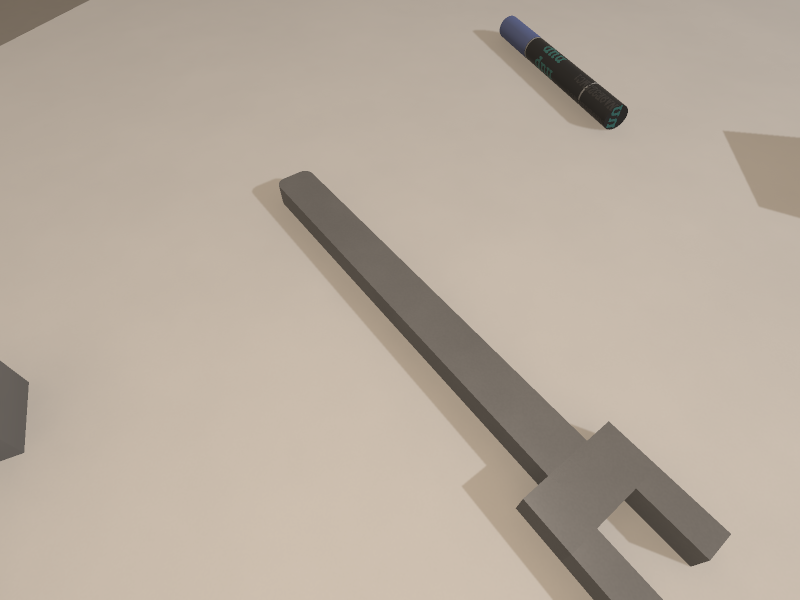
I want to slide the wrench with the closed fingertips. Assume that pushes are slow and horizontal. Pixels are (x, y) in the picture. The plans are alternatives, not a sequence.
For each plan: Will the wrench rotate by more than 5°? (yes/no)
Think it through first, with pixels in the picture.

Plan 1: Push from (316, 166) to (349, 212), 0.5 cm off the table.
Center of mass: (446, 342)
The line of the push goes through the center of mass.
That leaves almost no lever to turn it.
Answer: no

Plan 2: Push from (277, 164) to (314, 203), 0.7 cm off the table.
Center of mass: (446, 342)
The line of the push goes through the center of mass.
That leaves almost no lever to turn it.
Answer: no
